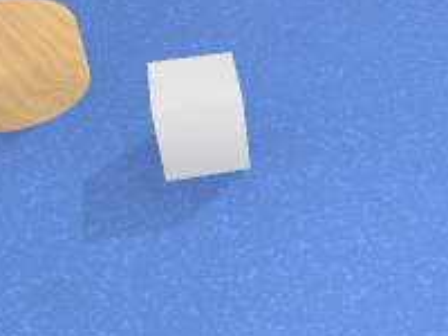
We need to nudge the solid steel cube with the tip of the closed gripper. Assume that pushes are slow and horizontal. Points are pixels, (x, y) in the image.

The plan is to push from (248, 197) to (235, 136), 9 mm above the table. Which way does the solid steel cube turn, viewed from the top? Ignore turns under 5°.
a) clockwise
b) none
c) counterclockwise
c
